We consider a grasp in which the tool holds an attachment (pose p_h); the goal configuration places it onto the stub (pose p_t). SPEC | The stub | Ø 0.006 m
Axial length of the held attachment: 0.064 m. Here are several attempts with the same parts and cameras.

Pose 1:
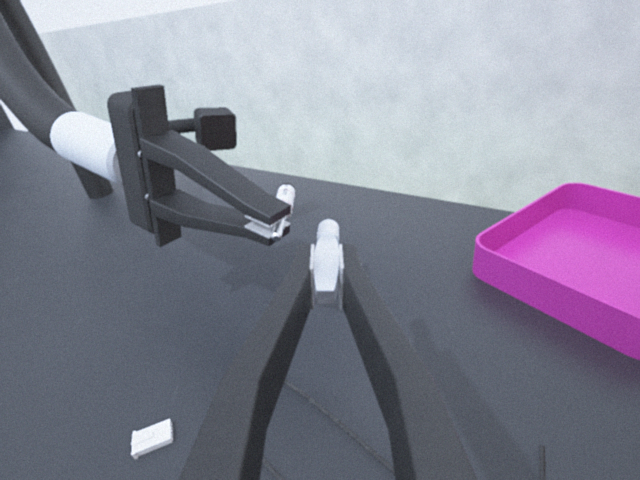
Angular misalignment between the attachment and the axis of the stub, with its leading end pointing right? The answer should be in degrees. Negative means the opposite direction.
+2
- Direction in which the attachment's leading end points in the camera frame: [0.03, -0.47, 0.88]

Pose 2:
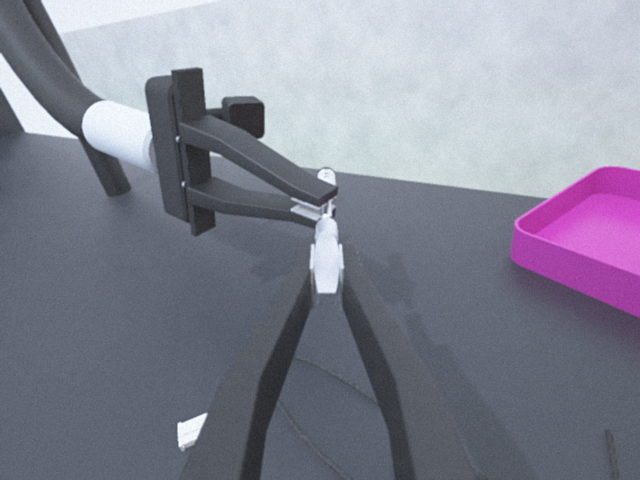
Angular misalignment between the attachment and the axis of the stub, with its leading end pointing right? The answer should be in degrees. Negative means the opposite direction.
0
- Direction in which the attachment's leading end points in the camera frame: [0.00, -0.50, 0.87]

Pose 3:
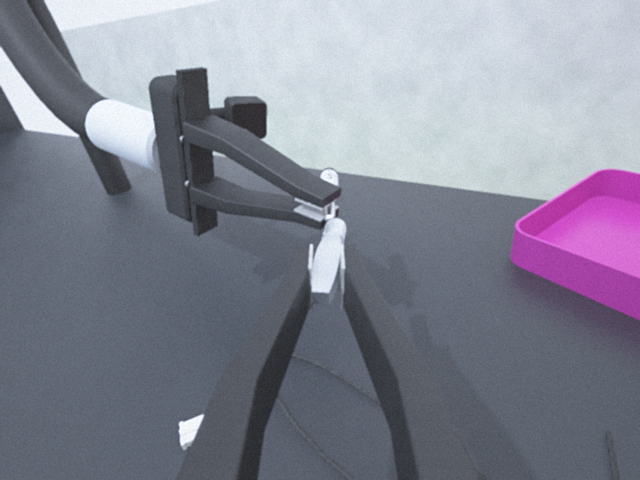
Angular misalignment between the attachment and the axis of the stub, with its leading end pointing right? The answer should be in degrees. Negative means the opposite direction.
+7
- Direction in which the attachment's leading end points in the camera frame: [0.13, -0.49, 0.86]

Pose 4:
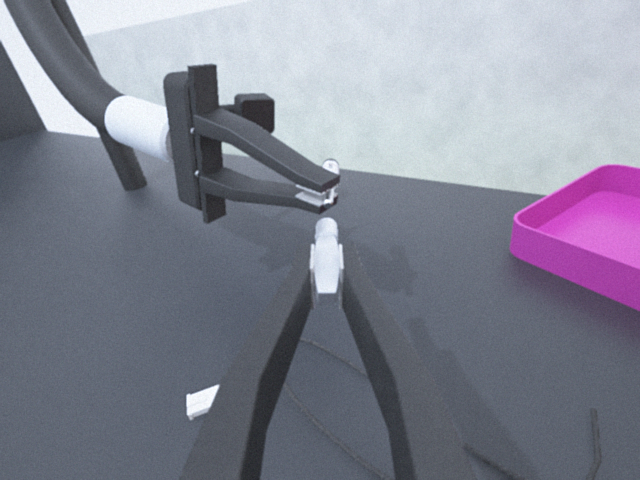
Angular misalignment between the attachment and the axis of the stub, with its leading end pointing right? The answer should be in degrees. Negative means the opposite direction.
-2
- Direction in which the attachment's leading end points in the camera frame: [0.00, -0.50, 0.87]

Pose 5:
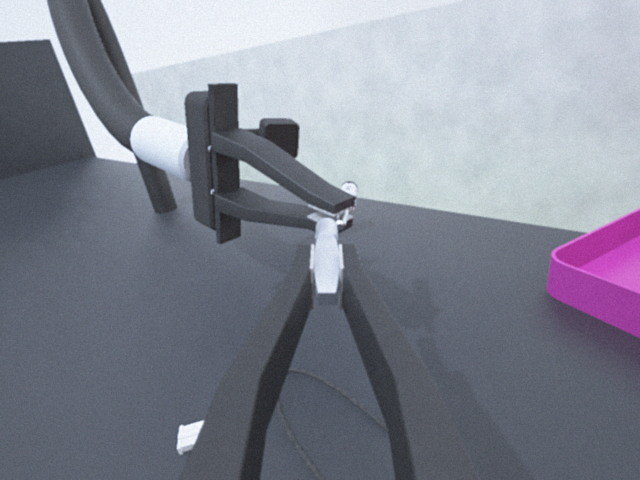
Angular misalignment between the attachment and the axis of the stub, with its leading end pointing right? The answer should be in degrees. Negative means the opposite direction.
-9
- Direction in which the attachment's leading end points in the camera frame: [0.00, -0.50, 0.87]

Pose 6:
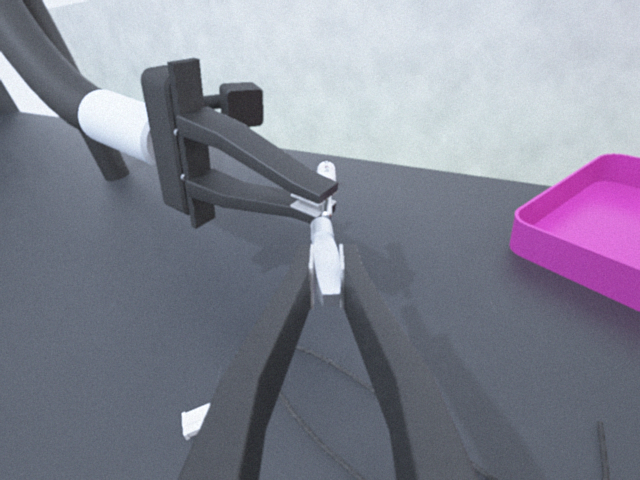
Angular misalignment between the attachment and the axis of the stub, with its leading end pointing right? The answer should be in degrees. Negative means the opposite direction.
-4
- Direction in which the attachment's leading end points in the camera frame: [-0.07, -0.51, 0.85]

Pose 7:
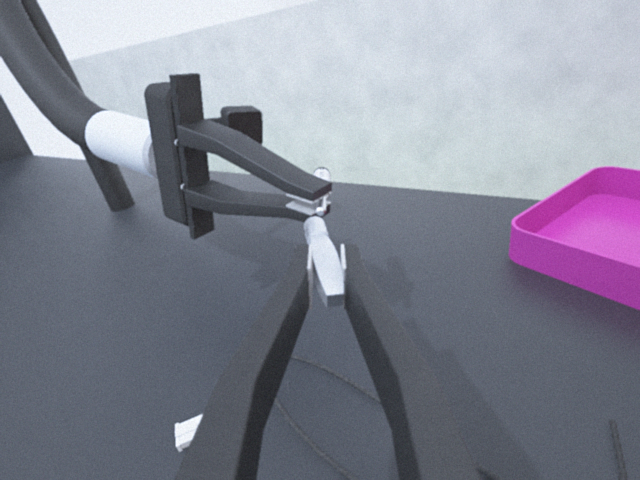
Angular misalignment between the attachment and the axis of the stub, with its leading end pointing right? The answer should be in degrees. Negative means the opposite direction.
-10
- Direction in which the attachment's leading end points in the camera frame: [-0.16, -0.52, 0.84]

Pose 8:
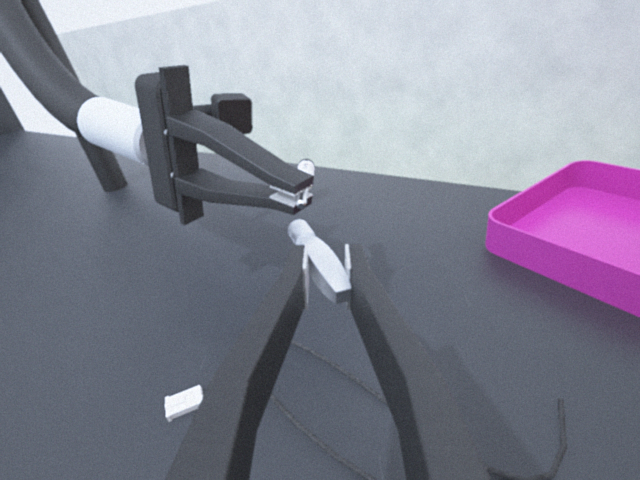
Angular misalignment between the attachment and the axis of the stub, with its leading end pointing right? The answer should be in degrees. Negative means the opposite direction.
-21
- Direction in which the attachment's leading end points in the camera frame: [-0.35, -0.47, 0.81]
